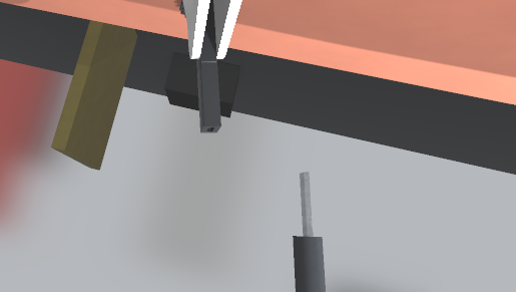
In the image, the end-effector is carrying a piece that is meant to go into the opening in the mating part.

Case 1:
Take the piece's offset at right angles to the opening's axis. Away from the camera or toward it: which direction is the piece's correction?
Toward the camera.
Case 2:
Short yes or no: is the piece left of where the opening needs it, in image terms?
No
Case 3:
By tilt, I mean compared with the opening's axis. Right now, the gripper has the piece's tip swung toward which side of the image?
Right
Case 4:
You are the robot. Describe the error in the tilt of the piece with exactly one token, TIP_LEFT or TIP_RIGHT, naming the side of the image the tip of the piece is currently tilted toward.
TIP_RIGHT
